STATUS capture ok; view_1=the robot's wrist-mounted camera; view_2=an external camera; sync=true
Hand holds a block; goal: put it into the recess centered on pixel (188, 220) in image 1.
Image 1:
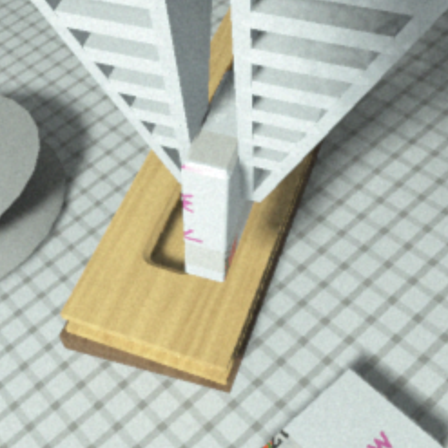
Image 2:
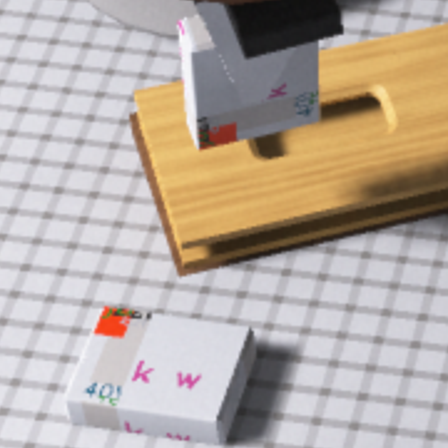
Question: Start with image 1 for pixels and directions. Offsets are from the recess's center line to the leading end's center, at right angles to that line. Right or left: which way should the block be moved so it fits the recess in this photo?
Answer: left

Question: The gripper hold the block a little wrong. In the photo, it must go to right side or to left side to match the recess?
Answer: Left side

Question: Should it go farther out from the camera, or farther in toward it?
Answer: Farther out from the camera, 23.0 mm.

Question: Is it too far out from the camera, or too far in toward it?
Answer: Too far in toward the camera, 23.0 mm.

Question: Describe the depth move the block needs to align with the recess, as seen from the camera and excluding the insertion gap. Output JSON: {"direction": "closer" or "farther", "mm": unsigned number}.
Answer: {"direction": "farther", "mm": 23.0}

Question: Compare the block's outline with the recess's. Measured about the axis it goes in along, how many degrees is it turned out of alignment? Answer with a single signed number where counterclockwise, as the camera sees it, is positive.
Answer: +2 degrees

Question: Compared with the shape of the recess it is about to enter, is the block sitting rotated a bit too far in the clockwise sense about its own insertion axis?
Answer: No

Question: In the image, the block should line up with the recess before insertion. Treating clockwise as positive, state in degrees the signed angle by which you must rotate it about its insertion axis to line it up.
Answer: +2°
